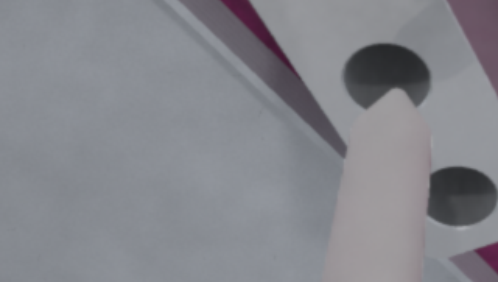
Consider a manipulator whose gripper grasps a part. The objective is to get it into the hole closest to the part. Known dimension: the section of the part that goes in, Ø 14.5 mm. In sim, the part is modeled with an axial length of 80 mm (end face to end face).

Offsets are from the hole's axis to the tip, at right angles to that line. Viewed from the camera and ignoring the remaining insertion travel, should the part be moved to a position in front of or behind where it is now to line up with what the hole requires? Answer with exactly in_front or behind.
behind
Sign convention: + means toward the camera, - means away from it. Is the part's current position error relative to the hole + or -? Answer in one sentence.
The error is +.
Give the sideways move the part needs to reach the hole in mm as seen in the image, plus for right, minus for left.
-2.3 mm
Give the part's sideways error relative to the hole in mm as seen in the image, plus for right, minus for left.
+2.3 mm
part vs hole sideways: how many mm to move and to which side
2.3 mm, left
